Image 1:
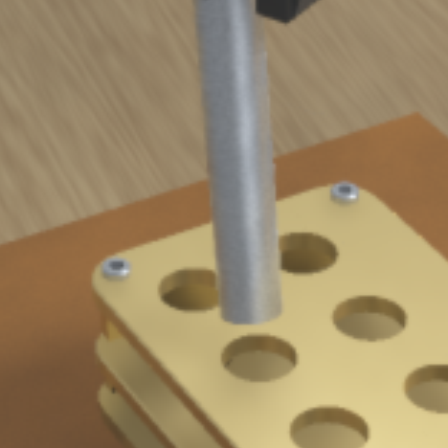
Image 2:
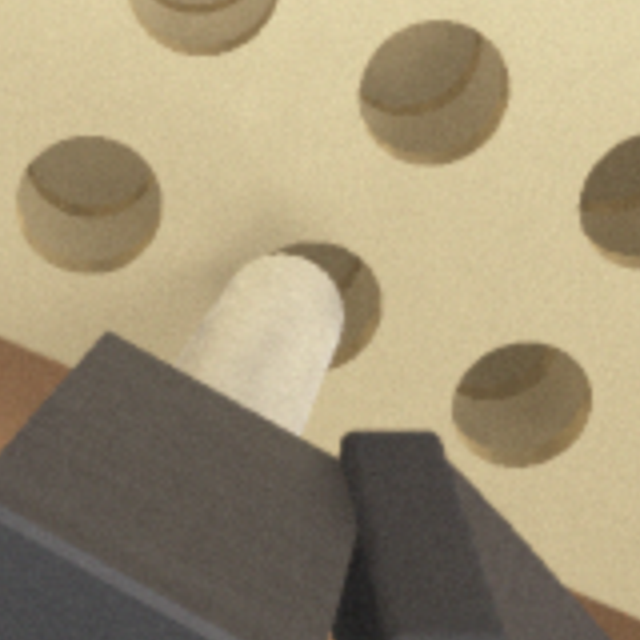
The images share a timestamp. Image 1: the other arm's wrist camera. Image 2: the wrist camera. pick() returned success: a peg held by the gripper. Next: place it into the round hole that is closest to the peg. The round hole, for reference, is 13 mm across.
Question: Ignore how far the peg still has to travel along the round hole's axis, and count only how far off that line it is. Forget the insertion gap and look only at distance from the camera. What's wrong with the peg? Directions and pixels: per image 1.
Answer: Too far from the camera.

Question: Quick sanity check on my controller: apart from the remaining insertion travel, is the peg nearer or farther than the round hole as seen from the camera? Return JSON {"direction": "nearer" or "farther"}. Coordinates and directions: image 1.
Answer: {"direction": "farther"}

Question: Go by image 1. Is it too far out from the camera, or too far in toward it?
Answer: Too far out from the camera, 3.6 mm.

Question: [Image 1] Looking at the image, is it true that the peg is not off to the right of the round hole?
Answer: Yes

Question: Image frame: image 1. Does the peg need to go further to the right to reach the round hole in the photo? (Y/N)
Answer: Y

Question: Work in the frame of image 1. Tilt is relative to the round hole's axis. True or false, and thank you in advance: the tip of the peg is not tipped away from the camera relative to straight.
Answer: True

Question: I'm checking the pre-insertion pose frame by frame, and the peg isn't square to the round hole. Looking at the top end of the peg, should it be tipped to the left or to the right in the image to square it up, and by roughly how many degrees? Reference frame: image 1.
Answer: To the right, about 5°

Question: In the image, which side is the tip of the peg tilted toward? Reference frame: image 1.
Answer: Right

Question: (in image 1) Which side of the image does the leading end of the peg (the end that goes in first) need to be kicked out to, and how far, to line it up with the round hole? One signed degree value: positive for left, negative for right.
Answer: 5°
